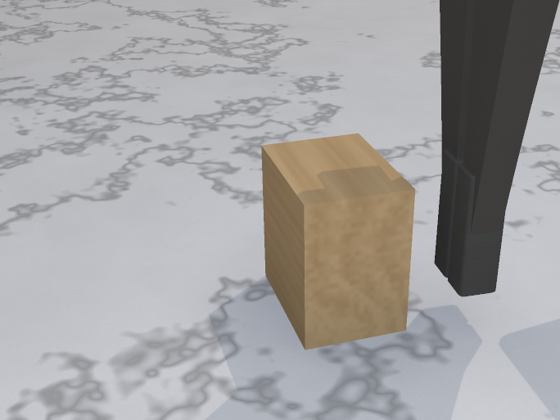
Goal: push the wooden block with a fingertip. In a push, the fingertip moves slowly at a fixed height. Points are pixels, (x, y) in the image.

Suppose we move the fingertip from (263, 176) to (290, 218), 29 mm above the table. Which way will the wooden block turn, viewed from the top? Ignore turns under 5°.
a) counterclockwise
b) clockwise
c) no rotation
a
